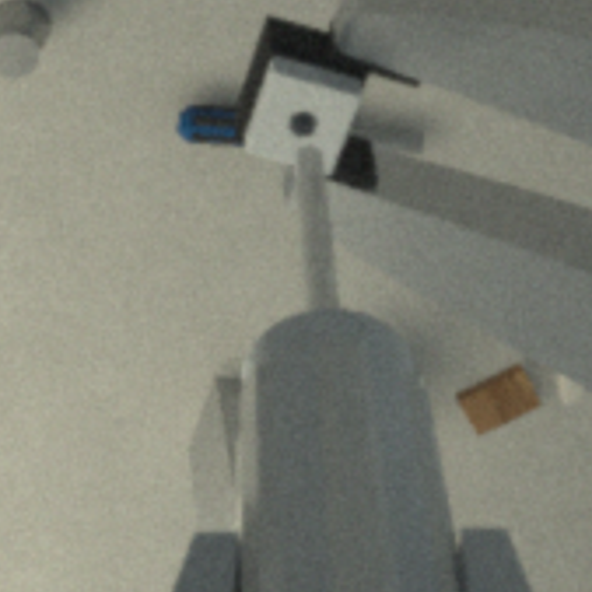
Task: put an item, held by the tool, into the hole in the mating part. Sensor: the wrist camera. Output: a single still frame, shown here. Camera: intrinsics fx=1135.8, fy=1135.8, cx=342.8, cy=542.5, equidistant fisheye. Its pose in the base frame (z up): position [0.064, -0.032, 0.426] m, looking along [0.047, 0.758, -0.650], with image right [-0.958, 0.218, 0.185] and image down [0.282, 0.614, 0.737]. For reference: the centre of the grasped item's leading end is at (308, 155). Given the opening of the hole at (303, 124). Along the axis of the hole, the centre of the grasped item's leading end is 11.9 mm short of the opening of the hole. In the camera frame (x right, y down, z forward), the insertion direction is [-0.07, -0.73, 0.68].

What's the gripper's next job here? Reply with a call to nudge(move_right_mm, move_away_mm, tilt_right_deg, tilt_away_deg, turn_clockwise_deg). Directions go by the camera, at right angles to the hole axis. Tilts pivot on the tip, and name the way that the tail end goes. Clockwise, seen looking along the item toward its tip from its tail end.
nudge(-0.3, 0.0, 0, 0, 5)

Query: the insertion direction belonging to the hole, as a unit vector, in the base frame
[-0.11, 0.05, -0.99]

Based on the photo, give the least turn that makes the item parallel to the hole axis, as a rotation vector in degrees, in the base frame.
[0, 0, 0]

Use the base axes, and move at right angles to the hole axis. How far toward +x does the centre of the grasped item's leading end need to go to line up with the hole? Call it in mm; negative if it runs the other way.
+0.3

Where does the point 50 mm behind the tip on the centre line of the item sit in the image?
(324, 338)

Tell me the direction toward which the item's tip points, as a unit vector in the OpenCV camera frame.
[-0.07, -0.73, 0.68]

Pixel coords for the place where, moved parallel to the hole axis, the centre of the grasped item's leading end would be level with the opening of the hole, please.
(305, 124)

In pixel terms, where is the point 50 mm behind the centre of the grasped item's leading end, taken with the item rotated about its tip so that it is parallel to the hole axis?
(324, 338)

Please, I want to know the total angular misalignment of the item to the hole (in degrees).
0 degrees
